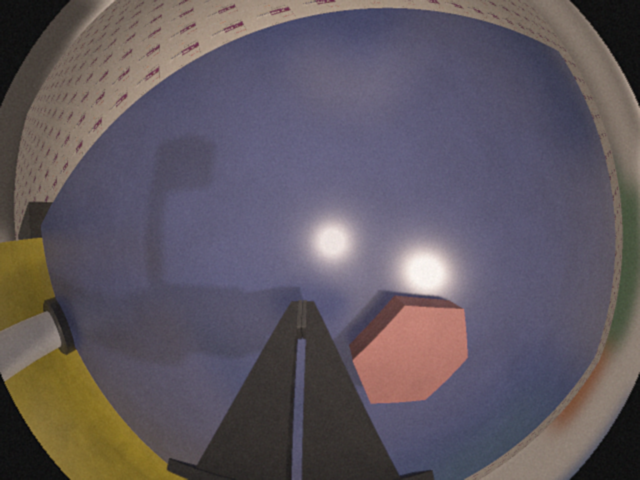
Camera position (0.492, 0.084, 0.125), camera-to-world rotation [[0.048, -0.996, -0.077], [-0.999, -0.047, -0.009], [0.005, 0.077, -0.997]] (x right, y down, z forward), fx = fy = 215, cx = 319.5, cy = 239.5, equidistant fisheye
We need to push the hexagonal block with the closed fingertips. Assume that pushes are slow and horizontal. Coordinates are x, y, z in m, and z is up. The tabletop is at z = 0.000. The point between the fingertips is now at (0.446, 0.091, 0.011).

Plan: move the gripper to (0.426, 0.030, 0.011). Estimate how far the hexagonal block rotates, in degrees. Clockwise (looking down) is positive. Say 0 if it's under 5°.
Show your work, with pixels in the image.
The push goes from (303, 306) to (401, 335).
In the image, it goes mostly right.
The center of mass is at (413, 354).
The push's line passes above the center of mass.
Pushing right, above the center of mass, turns it clockwise.
Answer: 10
